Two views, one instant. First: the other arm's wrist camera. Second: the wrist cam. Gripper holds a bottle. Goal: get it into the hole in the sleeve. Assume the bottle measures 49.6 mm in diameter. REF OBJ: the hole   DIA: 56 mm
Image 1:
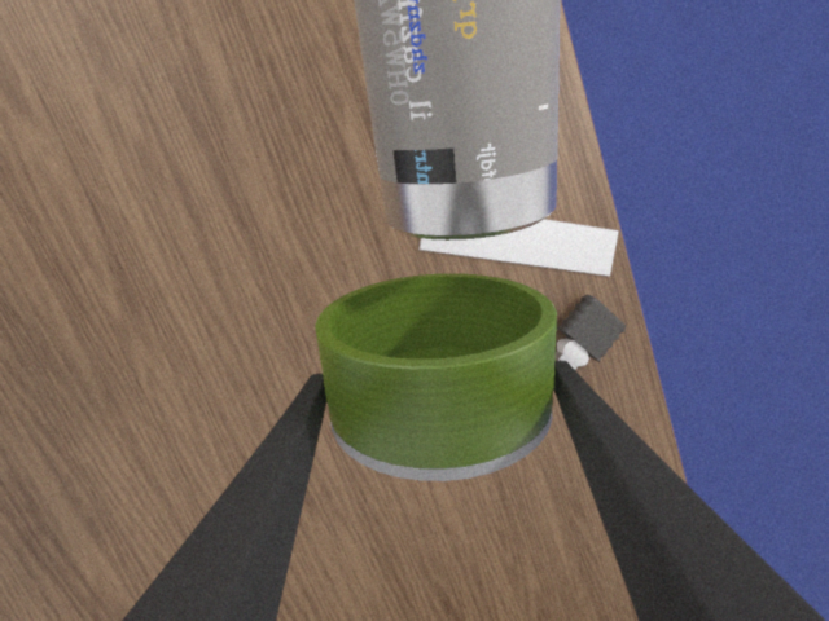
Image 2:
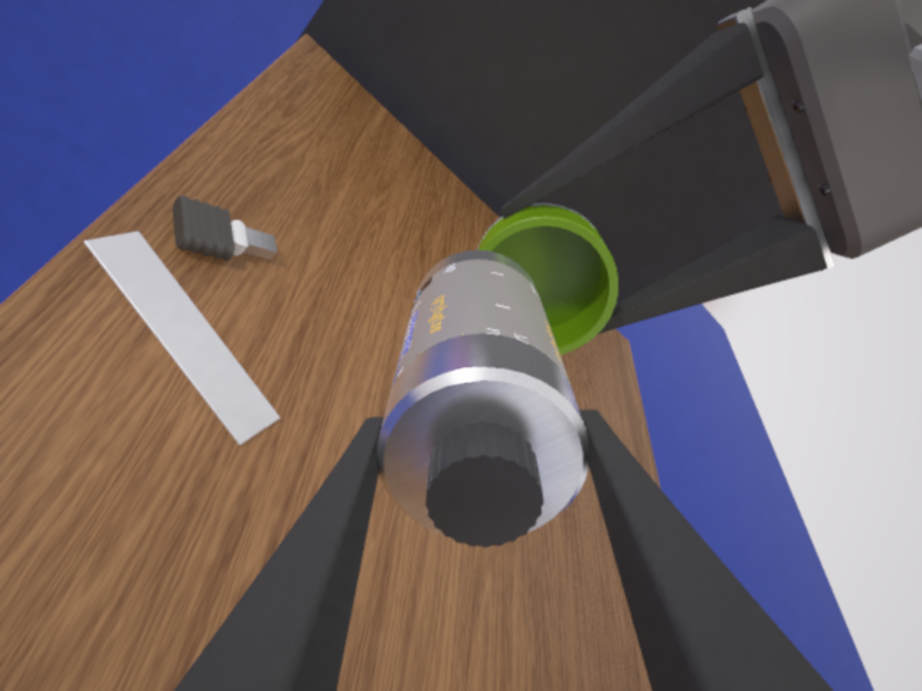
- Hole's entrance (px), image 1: (434, 309)
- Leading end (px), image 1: (469, 214)
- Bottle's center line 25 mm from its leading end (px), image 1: (463, 125)
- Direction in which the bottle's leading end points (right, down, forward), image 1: [0.11, 0.89, 0.44]
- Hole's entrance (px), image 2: (542, 291)
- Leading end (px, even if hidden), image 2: (476, 309)
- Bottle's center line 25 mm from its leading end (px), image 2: (477, 335)
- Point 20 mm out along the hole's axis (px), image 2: (544, 308)
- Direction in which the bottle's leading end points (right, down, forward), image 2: [0.01, -0.43, 0.90]
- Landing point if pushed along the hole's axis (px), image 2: (480, 292)
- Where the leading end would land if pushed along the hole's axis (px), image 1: (471, 278)
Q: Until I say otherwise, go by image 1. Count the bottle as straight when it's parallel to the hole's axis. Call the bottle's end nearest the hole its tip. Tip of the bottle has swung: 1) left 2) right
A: 2
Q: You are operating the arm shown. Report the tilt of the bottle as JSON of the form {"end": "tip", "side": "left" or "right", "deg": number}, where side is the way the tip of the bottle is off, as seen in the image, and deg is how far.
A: {"end": "tip", "side": "right", "deg": 2.2}
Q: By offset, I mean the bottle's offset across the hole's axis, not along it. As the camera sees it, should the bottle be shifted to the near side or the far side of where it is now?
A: the near side
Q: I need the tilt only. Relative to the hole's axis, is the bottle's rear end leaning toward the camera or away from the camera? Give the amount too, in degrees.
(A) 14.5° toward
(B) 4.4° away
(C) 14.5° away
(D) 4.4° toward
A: D
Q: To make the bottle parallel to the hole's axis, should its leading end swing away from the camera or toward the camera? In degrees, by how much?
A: 4.4° toward
